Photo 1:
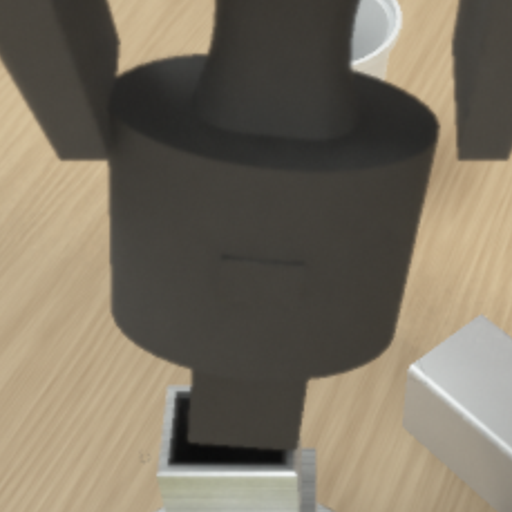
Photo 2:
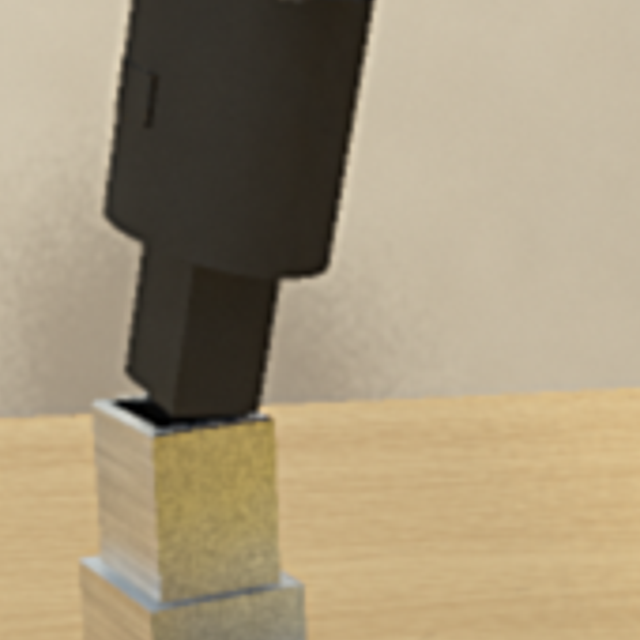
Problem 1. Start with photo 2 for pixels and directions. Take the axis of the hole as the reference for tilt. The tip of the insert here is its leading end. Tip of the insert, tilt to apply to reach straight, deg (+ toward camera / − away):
3°

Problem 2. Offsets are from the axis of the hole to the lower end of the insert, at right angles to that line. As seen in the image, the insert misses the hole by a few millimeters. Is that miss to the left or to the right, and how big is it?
To the right, 1.0 mm

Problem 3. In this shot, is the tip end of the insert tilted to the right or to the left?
It's tilted to the left.

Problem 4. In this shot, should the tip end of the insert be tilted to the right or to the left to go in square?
It should be tilted to the right.

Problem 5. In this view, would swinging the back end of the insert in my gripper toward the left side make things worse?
No

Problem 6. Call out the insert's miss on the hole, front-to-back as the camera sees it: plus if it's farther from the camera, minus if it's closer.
-1.8 mm

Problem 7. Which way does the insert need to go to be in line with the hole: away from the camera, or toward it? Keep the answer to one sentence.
It needs to go away from the camera.

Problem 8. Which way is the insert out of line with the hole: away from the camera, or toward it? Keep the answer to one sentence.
It is out of line toward the camera.
